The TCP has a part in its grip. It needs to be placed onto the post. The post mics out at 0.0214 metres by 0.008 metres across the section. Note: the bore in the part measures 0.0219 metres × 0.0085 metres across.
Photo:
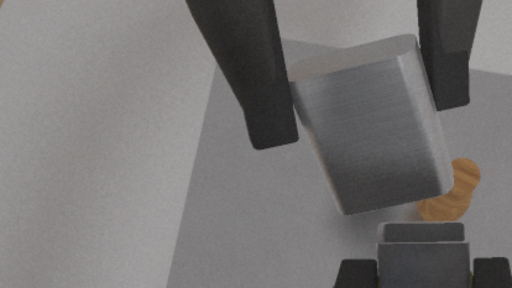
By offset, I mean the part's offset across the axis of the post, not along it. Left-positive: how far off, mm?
6 mm
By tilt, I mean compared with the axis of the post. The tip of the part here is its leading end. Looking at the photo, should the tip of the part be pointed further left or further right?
It should be pointed further left.
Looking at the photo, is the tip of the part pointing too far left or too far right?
It's pointing too far right.
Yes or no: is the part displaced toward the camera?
No
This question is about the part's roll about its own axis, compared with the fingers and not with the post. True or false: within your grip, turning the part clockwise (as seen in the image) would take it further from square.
True
